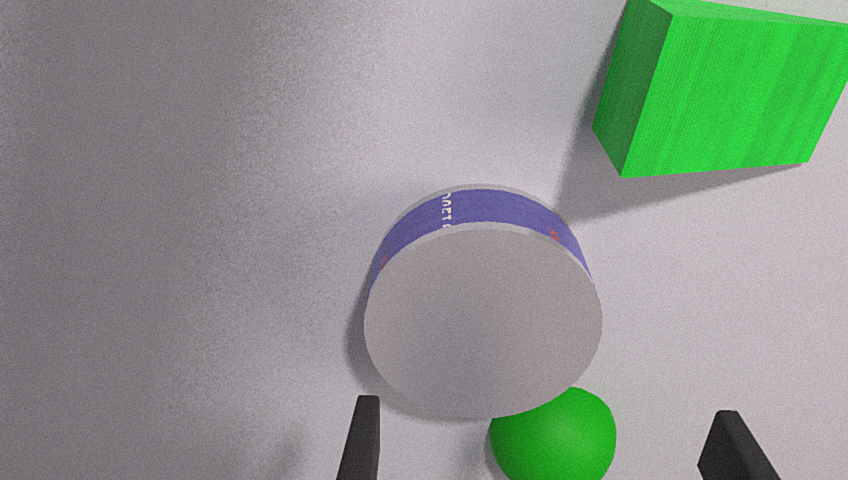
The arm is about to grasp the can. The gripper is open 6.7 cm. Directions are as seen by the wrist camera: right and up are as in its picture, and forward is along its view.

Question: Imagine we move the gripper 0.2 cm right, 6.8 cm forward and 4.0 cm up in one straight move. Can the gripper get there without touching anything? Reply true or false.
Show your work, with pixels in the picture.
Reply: Path of the gripper's tip: (542, 432) to (508, 240)
Height above the table: 12.1 cm to 4.2 cm
Nothing is in the way.
Answer: true

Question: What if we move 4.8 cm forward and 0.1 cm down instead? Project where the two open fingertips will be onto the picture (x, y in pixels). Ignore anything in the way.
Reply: (391, 378) and (629, 388)

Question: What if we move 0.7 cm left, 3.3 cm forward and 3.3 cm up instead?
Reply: (361, 259) and (621, 270)
